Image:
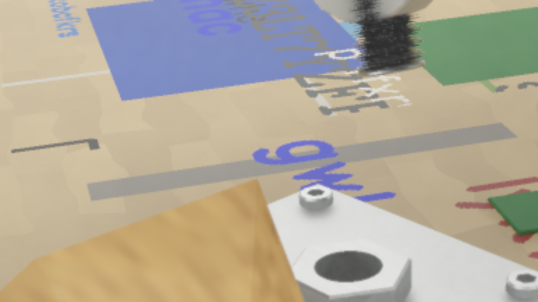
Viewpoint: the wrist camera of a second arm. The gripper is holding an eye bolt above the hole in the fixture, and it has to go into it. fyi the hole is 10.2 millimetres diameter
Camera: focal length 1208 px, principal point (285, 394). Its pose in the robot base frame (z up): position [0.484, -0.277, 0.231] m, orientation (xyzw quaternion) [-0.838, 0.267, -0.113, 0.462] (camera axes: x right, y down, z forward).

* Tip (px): (391, 71)
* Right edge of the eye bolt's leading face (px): (425, 65)
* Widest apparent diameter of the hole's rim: 69 px
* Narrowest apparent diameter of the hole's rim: 32 px
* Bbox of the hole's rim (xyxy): [313, 250, 382, 282]
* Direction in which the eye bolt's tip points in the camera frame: [0.17, 0.94, 0.31]
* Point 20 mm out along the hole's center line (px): (344, 137)
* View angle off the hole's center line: 63°
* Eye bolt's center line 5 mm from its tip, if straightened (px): (391, 35)
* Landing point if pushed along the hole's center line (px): (393, 245)
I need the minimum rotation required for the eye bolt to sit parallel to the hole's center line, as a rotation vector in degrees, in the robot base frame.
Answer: [16, -2, 0]
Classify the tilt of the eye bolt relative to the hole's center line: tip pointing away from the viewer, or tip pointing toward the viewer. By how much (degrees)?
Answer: Toward, 15°
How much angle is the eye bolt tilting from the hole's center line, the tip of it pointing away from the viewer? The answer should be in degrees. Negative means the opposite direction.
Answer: -15
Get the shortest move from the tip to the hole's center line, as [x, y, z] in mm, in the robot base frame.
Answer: [-9.2, -1.1, 0.0]
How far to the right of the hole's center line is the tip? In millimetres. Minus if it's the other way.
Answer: 6.7
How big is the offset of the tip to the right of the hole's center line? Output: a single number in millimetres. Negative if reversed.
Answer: 6.7
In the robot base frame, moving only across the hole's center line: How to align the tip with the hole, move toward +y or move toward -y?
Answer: -y
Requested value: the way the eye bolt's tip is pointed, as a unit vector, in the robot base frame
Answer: [-0.04, -0.28, -0.96]
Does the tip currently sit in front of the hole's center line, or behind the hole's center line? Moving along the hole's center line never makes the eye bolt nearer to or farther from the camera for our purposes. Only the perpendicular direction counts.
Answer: Behind
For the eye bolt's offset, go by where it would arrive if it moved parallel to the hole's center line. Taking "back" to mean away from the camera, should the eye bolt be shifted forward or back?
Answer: forward
